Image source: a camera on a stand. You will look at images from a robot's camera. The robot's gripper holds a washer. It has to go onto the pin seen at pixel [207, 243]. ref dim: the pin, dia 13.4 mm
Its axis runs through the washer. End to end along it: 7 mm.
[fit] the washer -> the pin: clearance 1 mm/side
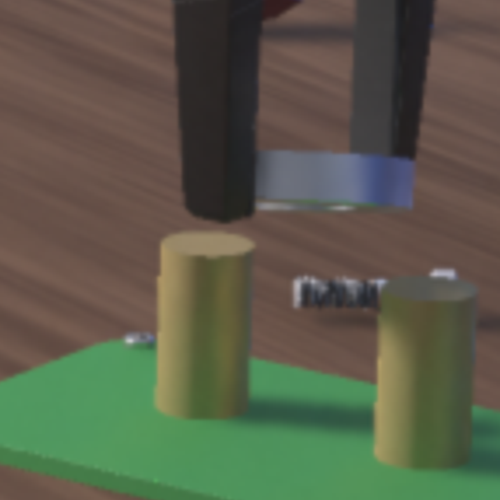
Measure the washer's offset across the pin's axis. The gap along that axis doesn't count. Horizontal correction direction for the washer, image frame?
left
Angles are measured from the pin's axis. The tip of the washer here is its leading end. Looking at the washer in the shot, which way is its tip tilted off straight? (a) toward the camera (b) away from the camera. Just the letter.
a
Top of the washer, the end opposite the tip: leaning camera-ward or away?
Away
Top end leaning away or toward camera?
away
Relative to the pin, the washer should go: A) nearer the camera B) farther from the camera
B
